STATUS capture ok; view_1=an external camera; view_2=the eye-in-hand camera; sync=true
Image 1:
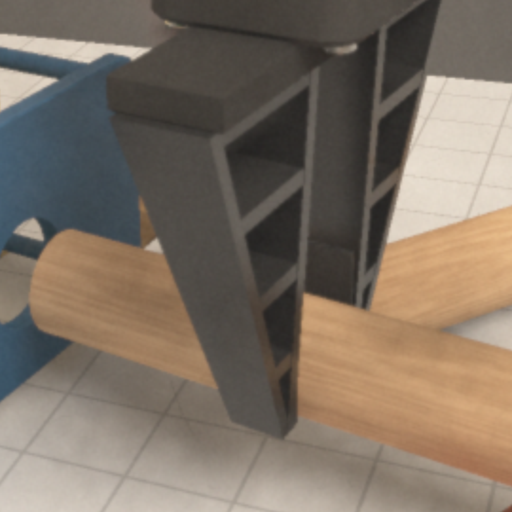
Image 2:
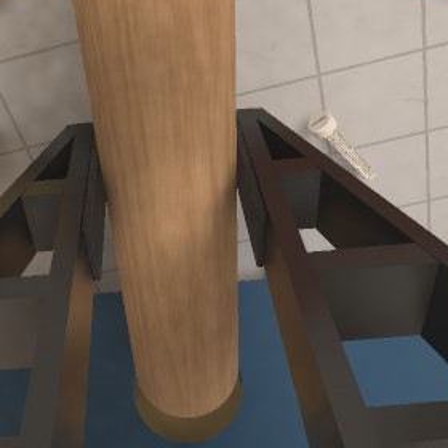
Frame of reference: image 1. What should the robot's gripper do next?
It's lined up and straight, so push it straight in.
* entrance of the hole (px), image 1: (28, 273)
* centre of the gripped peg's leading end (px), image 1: (60, 280)
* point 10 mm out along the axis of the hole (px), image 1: (67, 285)
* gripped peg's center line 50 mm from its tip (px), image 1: (282, 348)
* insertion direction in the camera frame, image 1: [-0.81, -0.18, 0.55]
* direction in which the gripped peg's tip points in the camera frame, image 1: [-0.81, -0.18, 0.55]
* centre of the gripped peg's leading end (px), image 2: (186, 362)
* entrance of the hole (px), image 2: (187, 382)
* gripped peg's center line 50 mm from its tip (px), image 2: (170, 181)
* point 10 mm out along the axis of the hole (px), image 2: (184, 354)
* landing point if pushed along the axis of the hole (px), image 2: (188, 386)
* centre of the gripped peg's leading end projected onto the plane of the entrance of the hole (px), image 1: (27, 270)
